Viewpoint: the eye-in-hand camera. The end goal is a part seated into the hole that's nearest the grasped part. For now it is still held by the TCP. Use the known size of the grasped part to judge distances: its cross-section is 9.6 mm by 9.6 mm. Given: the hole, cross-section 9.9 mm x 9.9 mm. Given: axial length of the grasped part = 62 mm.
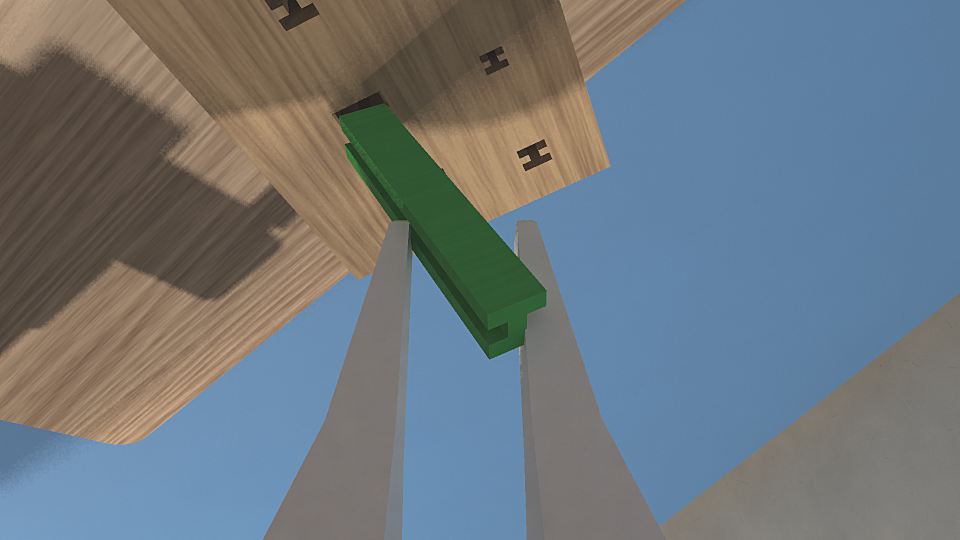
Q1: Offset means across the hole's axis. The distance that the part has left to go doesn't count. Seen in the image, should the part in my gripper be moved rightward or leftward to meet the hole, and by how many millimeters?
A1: Rightward, 0.9 mm

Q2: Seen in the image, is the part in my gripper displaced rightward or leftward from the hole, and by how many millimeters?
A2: Leftward, 0.9 mm

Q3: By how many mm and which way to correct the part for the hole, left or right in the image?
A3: 0.9 mm right

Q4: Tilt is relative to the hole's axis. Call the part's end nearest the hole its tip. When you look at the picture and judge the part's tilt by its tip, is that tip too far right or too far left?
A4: The tip is too far left.

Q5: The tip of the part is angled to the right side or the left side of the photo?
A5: It is angled to the left side.

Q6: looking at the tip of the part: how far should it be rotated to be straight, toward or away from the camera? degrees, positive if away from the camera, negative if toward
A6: -6°

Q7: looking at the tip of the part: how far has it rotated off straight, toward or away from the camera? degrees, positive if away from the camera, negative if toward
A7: +6°

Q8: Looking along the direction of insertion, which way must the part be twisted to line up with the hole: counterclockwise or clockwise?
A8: counterclockwise

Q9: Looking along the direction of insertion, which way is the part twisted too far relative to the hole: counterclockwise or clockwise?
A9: clockwise

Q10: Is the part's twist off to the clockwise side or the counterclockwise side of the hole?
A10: clockwise
